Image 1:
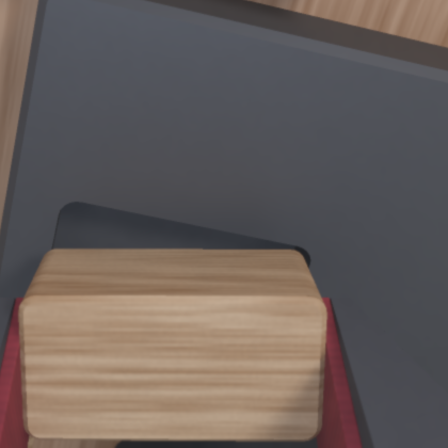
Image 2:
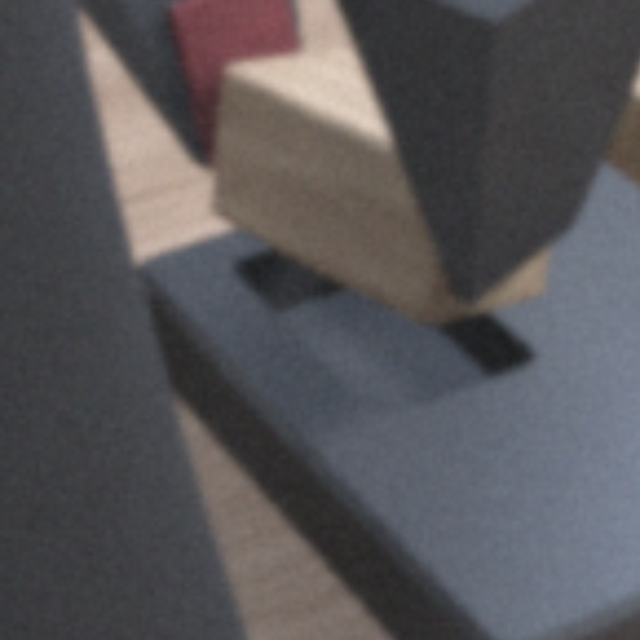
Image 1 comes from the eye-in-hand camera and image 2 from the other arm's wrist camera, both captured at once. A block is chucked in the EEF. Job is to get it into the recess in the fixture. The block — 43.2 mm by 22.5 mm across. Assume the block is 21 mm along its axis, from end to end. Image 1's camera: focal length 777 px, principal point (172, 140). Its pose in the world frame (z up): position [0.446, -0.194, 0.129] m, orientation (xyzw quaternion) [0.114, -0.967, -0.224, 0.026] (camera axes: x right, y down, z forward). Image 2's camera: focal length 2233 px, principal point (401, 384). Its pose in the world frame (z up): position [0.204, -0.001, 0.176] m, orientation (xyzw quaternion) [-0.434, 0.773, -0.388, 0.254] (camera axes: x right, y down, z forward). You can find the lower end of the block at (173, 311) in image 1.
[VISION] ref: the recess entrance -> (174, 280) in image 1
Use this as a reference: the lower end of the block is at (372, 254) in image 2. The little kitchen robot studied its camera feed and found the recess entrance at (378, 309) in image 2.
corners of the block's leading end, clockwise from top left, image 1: (47, 251), (299, 252), (295, 368), (51, 367)
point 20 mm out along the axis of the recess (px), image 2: (368, 177)
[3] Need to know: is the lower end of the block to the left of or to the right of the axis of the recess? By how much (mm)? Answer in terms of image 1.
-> 0.2 mm left
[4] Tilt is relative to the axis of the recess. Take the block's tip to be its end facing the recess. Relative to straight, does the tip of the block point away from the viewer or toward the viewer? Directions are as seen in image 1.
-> away
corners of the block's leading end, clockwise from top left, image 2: (210, 214), (326, 190), (542, 296), (425, 327)
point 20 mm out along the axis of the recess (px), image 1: (175, 358)
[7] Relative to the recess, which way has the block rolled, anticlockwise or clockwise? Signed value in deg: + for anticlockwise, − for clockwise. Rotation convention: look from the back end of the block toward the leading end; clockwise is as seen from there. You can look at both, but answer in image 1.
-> 13
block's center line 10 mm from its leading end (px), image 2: (381, 182)
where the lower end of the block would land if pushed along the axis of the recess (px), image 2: (376, 309)
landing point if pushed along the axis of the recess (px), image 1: (173, 280)
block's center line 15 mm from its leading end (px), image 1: (172, 353)
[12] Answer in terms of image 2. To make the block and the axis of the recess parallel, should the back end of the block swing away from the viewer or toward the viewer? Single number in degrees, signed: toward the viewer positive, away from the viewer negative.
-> 10
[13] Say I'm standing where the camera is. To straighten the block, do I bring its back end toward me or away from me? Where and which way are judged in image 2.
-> Toward
